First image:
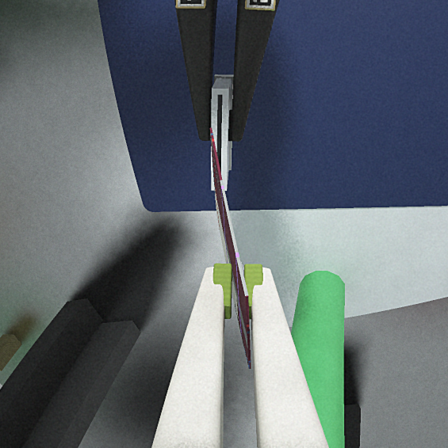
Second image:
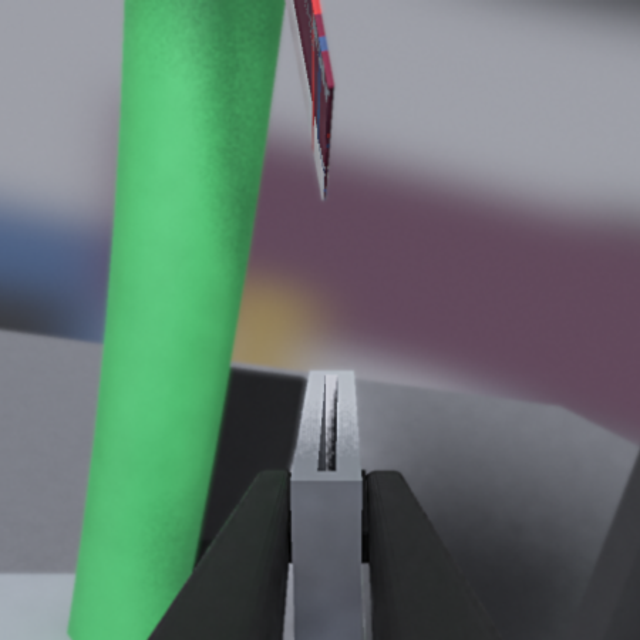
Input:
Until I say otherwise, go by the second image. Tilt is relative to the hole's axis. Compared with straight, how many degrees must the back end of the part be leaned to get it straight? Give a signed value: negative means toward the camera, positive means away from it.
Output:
-15°
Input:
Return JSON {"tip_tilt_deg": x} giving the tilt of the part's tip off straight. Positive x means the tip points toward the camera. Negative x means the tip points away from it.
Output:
{"tip_tilt_deg": 15}
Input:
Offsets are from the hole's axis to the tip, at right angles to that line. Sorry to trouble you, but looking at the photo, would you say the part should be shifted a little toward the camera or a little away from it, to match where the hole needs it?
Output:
toward
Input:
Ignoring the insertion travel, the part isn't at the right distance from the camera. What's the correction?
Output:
Bring it closer to the camera.
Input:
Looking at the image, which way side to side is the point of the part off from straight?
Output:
Right
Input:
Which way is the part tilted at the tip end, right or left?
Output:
Right
